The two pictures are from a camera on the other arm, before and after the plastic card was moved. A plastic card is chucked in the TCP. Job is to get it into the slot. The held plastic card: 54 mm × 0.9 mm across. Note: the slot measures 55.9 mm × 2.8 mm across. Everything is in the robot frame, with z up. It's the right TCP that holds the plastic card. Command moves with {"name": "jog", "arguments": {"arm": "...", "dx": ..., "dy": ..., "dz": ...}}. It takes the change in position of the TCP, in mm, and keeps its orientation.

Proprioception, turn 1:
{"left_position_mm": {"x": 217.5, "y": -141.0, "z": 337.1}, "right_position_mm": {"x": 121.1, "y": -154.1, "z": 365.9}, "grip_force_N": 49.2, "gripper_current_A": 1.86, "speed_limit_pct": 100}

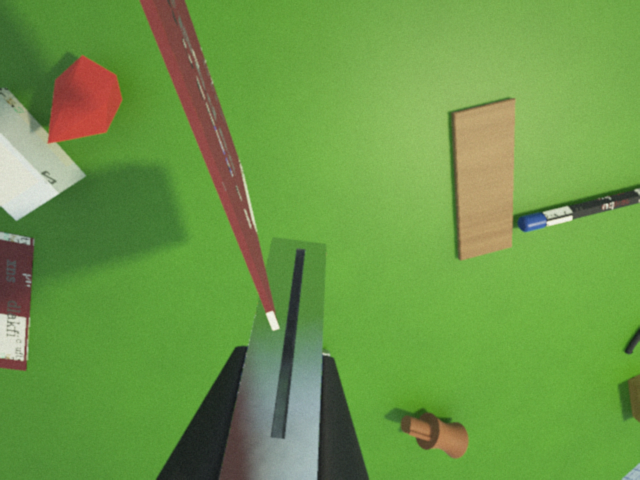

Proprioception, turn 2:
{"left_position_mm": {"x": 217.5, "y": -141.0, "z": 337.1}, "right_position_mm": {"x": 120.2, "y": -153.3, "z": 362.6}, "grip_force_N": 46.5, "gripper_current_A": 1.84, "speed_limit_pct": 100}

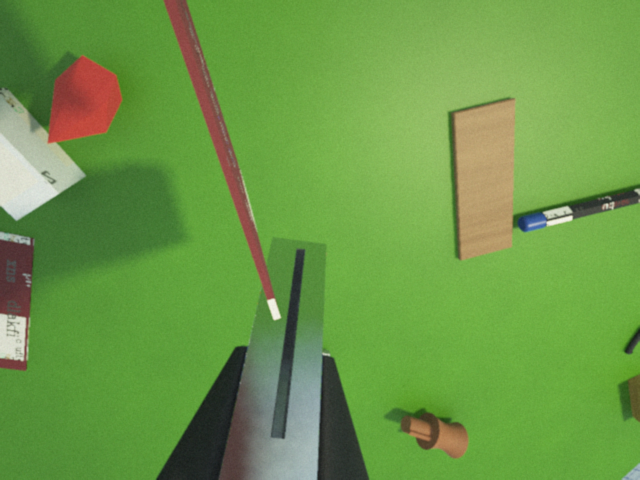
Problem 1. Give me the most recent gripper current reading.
1.84 A
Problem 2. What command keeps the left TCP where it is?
{"name": "jog", "arguments": {"arm": "left", "dx": 0.0, "dy": 0.0, "dz": 0.0}}
